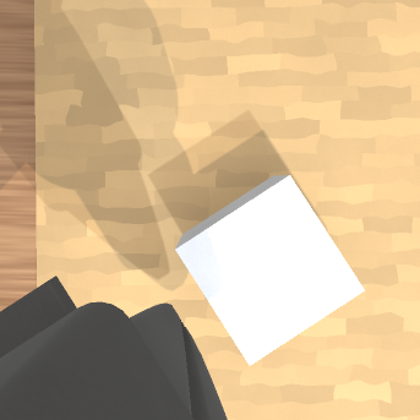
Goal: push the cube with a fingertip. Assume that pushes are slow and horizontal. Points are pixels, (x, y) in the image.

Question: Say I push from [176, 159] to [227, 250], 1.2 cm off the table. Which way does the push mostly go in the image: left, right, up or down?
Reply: down

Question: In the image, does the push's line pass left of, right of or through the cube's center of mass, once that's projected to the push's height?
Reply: Left of it

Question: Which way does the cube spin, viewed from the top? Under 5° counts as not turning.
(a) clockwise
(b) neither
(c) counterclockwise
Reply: c
